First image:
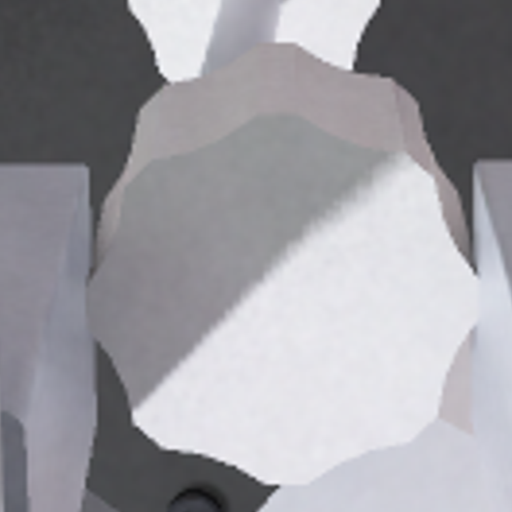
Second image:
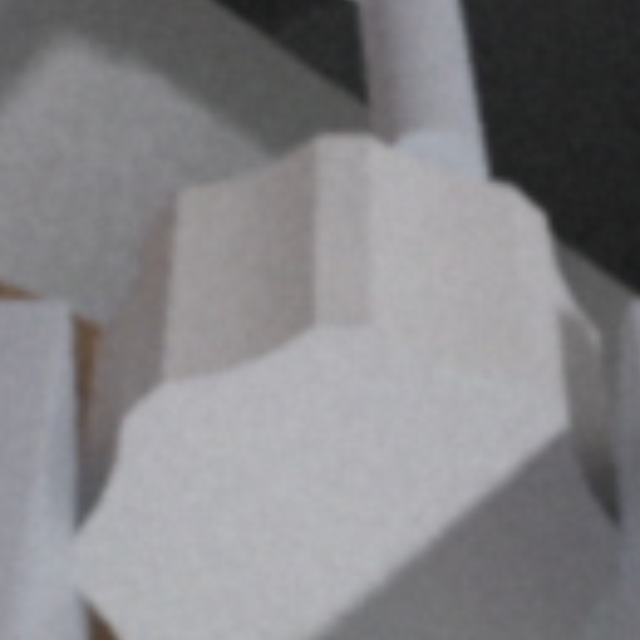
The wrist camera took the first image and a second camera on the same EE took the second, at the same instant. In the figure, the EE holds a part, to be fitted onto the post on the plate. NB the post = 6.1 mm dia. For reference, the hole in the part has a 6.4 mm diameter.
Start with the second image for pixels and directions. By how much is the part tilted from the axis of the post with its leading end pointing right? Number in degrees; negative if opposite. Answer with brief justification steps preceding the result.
Leading end at (347, 354)
10 mm back along its center line: (347, 466)
If it were straight, that would be at (357, 466)
The difference has a component of 9.4 px left
At about 20.77 px/mm, that's 9.4 / 20.77 = 0.5 mm
Its rear end leans asin(0.5 / 10) = 3° that way, so its leading end points right
=> 3

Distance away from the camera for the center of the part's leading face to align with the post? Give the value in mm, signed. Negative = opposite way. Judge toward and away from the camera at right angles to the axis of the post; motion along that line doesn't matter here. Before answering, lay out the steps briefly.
The second image: leading end at (347, 354), post at (433, 177)
The first image: leading end at (281, 212), post at (220, 134)
Let g be the gap along the axis, d the offset away from the second image's camera, and s the offset to the right in the second image
s ≈ -5.6 mm
In the second image it looks 8.2 mm out along the axis: 0.49 g + 0.87 d + 0.03 s = 8.2
In the first image it looks 4.4 mm out along the axis: 0.3 g - 0.9 d + 0.32 s = 4.4
Solving: g = 18.4 mm, d = -0.7 mm
=> 0.7

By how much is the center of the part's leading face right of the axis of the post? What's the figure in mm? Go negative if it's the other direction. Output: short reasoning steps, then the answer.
Leading end at (347, 354), post at (433, 177)
Gap along the axis ≈ 18.3 mm
Pushed straight on, it lands at (332, 178)
Its miss has a component of 99.8 px left
Scale that way ≈ 17.94 px/mm
Offset = 99.8 / 17.94 = 5.6 mm
=> -5.6
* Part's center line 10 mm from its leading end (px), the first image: (281, 261)
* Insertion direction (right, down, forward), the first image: [0.05, -0.23, 0.97]
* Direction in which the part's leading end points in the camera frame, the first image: [0.01, -0.23, 0.97]
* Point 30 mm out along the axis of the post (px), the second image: (476, 485)
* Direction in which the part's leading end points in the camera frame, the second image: [0.00, -0.59, 0.80]
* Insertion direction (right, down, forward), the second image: [-0.05, -0.59, 0.80]
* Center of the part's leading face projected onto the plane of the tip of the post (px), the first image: (291, 136)
